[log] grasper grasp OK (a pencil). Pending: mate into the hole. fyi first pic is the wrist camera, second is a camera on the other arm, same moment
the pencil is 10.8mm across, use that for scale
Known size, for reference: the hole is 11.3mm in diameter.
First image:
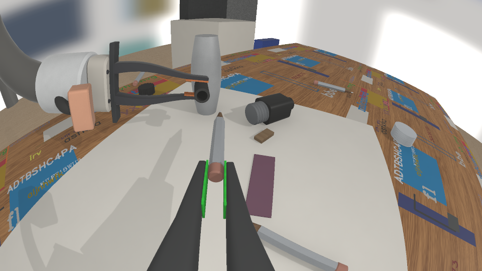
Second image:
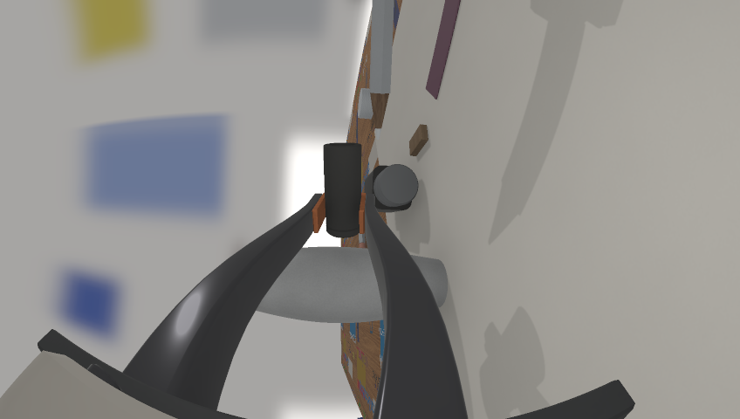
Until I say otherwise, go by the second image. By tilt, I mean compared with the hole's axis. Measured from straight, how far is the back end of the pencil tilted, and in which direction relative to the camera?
9°, toward the camera
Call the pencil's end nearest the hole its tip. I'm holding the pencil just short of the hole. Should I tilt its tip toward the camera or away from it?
Toward the camera.
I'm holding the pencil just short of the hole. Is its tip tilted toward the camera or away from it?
Away from the camera.
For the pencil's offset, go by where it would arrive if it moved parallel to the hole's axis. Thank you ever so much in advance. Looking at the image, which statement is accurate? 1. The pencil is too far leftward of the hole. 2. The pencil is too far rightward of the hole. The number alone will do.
2
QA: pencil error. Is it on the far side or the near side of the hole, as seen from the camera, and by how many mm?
Far side, 21 mm
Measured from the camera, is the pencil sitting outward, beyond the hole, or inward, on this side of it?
Outward
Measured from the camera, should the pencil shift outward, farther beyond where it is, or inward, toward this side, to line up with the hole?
Inward
